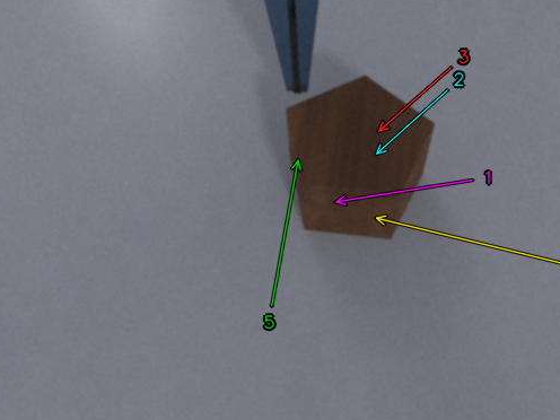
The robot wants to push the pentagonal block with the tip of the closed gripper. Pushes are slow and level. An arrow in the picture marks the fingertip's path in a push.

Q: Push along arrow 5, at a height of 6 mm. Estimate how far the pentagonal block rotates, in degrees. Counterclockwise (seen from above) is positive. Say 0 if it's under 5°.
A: -44
